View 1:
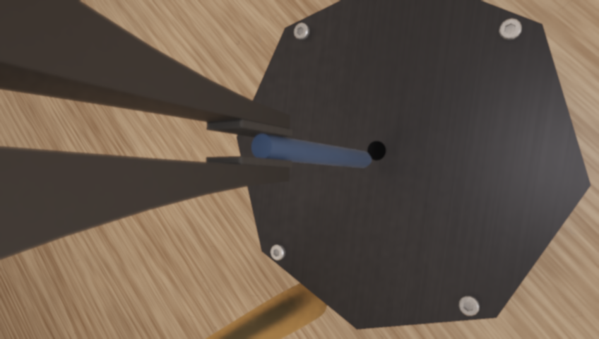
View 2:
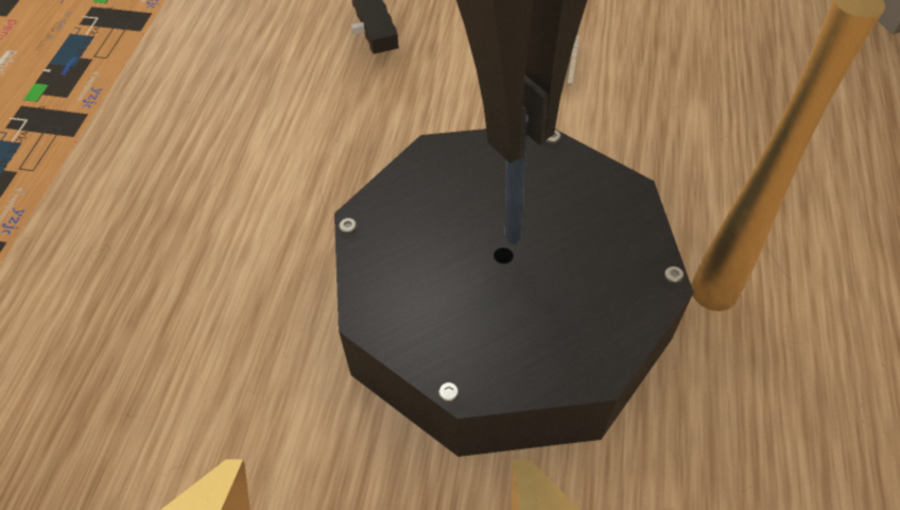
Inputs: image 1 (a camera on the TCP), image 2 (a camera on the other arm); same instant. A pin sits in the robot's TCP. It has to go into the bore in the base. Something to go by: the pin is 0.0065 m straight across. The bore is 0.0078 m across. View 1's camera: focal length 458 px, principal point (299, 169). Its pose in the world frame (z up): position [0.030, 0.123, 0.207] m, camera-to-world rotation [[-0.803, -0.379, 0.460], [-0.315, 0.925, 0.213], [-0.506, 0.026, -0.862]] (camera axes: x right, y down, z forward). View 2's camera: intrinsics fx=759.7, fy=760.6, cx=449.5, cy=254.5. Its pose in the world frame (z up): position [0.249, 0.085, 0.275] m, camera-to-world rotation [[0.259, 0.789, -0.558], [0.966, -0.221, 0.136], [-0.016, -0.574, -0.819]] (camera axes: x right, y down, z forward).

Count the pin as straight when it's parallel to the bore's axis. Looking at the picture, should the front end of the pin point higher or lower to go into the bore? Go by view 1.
higher
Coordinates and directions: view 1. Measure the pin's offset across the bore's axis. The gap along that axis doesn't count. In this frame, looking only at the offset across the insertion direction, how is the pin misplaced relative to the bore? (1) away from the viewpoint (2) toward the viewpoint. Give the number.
1
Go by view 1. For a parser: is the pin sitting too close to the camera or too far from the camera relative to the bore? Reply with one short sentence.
It is too far from the camera.
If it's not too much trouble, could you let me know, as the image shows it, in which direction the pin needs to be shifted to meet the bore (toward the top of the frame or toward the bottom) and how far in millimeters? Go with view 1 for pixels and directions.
Toward the top of the frame, 3.6 mm
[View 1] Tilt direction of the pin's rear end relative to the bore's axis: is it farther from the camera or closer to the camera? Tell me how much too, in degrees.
Farther, 1°
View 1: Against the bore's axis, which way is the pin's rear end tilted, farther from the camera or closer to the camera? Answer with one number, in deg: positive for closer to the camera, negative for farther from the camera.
-1
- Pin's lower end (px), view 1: (366, 160)
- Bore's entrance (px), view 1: (376, 150)
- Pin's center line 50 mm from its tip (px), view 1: (297, 151)
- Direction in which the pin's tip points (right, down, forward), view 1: [0.52, 0.03, 0.85]
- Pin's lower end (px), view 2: (513, 239)
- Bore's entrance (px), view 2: (503, 255)
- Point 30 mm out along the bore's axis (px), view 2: (507, 206)
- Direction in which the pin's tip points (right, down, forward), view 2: [0.05, 0.53, 0.85]
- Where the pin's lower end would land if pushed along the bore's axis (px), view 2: (512, 252)
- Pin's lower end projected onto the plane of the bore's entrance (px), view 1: (374, 159)
